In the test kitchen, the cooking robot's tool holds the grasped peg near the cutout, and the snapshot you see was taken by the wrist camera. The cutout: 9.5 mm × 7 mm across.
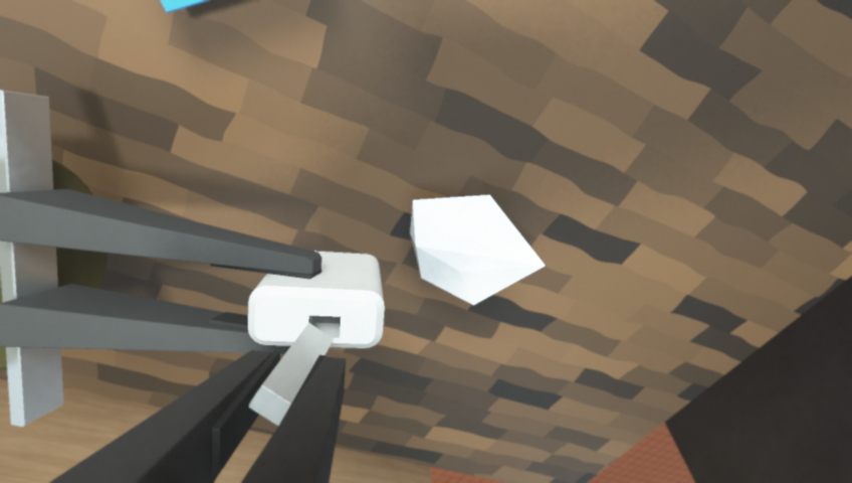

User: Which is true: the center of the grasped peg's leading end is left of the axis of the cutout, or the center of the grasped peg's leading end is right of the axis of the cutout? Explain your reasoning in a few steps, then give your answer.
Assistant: Tip at [315, 338], cutout at [324, 326]
Gap along the axis ≈ 5.8 mm
Pushed straight in, it lands at [317, 331]
Its miss has a component of 5.5 px left
Scale that way ≈ 3.34 px/mm
Offset = 5.5 / 3.34 = 1.6 mm
So: Left

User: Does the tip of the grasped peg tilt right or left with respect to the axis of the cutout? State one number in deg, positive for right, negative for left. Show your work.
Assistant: Tip at [315, 338]
30 mm back along its center line: [284, 387]
If it were straight, that would be at [303, 387]
The difference has a component of 18.4 px left
At about 4.4 px/mm, that's 18.4 / 4.4 = 4.2 mm
Its rear end leans asin(4.2 / 30) = 8° that way, so its tip points right
So: +8

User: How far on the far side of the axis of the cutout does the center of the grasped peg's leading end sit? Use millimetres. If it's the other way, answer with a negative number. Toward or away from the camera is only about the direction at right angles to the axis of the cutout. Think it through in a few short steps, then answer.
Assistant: Tip at [315, 338], cutout at [324, 326]
Gap along the axis ≈ 5.8 mm
Pushed straight in, it lands at [317, 331]
Its miss has a component of 5.8 px away from the camera
Scale that way ≈ 3.15 px/mm
Offset = 5.8 / 3.15 = 1.8 mm
So: +1.8

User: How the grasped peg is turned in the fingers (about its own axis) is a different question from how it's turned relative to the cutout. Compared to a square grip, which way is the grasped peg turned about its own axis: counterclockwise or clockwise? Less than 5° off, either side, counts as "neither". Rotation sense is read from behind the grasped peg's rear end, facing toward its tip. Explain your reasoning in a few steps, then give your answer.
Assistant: Across its tip, its midline runs from [303, 330] to [328, 346]
Square in the fingers, that would run from [301, 337] to [330, 339]
So it's rolled about 30° clockwise
So: Clockwise

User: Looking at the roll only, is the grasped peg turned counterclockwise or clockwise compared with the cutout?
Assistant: Clockwise

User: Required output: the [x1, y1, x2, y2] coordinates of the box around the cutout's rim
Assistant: [307, 315, 340, 338]

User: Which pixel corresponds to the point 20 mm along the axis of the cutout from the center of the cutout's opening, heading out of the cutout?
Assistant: [318, 353]

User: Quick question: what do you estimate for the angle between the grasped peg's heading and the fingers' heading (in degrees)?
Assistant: 0°

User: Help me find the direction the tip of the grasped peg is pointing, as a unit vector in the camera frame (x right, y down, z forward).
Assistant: [0.02, -0.18, 0.98]
